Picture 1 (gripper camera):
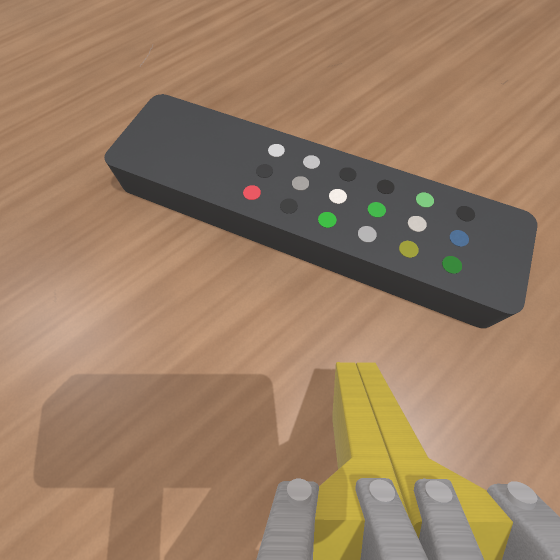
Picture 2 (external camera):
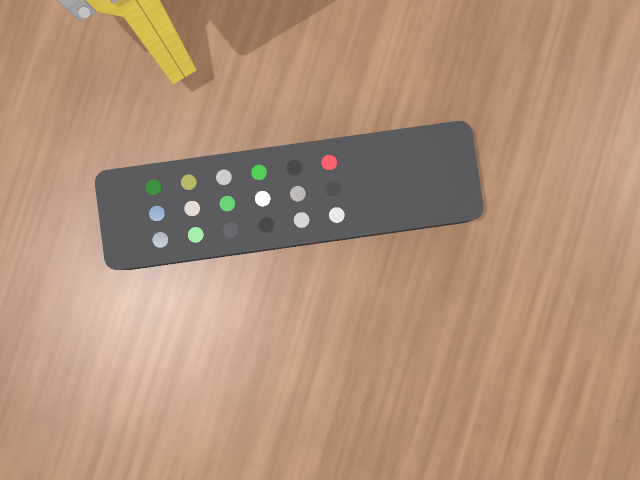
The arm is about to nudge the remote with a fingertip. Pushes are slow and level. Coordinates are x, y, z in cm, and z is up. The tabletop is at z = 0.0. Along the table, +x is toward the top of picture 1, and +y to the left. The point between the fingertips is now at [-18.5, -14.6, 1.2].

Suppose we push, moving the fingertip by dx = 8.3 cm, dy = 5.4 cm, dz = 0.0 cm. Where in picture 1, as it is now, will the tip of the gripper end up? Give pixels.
[208, 187]

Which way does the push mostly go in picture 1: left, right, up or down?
up

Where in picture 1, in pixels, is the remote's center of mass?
[308, 200]

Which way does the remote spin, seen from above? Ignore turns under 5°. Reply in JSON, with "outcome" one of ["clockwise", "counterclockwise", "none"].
{"outcome": "clockwise"}
